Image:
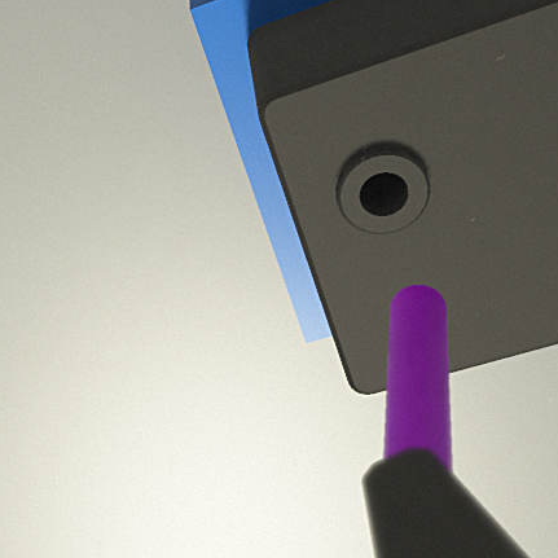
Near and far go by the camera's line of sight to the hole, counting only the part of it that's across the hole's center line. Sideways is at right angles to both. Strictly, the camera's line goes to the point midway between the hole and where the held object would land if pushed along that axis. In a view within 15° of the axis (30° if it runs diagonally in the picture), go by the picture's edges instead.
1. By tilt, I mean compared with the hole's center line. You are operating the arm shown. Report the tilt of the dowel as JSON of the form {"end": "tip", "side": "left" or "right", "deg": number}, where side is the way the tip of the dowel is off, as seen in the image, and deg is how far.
{"end": "tip", "side": "right", "deg": 7}
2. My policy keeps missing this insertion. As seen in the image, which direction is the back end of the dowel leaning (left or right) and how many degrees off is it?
Left, 7 degrees
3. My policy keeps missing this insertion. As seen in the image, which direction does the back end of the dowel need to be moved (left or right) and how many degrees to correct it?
Right, 7 degrees
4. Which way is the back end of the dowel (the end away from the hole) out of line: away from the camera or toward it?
Toward it
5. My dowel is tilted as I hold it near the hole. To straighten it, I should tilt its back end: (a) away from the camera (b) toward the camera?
a
